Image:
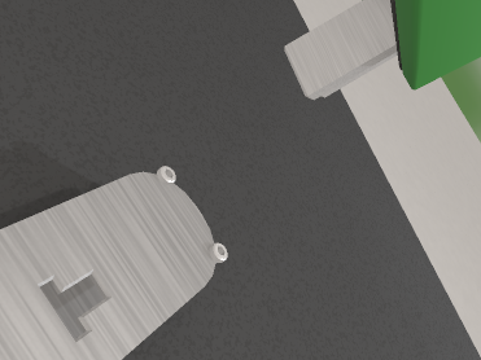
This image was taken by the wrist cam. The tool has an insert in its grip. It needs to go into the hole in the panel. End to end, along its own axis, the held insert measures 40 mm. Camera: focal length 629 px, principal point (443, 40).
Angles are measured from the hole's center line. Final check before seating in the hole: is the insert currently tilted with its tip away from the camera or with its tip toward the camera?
It is tilted with its tip 7° toward the camera.

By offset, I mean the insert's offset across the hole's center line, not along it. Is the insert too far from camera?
Yes

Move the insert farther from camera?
No

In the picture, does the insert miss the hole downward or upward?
It misses upward in the picture.

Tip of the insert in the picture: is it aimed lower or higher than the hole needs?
higher

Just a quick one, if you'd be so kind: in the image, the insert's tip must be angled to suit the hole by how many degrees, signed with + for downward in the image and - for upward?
+5°
